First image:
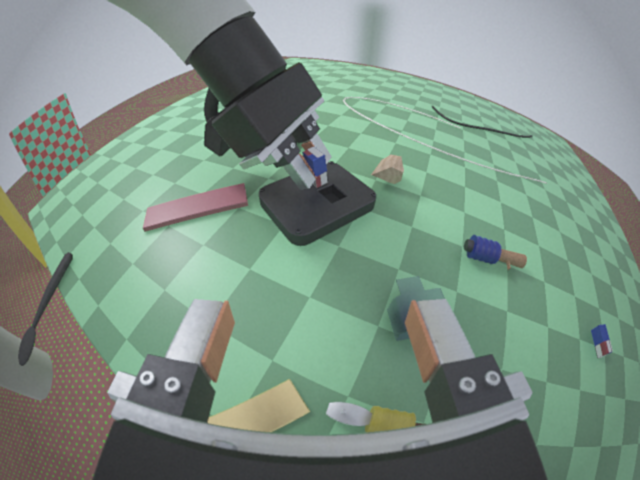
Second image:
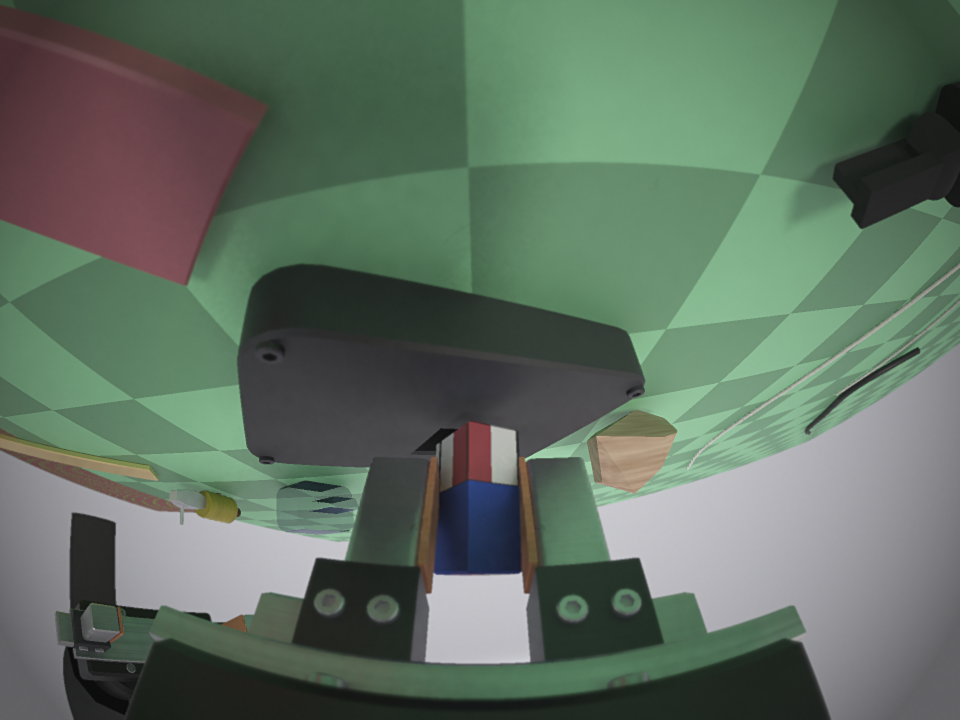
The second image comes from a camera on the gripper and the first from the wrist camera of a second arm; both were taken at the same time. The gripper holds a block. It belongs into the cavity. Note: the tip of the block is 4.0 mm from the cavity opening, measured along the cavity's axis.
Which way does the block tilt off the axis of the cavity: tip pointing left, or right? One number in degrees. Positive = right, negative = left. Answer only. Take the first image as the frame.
+7
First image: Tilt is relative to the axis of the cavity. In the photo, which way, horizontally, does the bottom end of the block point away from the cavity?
Right
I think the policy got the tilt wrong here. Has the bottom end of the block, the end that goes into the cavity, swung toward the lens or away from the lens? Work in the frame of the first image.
away
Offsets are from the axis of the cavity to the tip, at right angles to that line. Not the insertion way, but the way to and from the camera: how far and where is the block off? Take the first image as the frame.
11 mm too far from the camera
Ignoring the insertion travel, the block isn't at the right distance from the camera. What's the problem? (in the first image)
It's too far from the camera.
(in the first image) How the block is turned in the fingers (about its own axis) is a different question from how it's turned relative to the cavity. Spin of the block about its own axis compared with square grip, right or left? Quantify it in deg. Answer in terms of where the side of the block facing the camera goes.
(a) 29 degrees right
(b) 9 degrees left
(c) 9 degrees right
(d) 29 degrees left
d
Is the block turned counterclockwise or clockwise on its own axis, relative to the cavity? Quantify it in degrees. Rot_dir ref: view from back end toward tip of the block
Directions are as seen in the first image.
clockwise, 1 degree
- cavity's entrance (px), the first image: (332, 192)
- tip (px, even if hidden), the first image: (317, 180)
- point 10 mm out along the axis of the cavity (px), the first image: (332, 183)
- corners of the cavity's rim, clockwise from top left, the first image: (317, 190), (332, 184), (346, 196), (332, 202)
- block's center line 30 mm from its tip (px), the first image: (313, 153)
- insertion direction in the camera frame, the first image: [-0.02, 0.65, 0.76]
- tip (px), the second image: (475, 436)
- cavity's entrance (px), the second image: (454, 443)
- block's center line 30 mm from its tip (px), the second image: (475, 575)
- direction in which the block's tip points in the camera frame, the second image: [0.00, -0.85, 0.53]
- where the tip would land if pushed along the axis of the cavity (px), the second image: (473, 419)
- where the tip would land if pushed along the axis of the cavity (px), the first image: (317, 184)
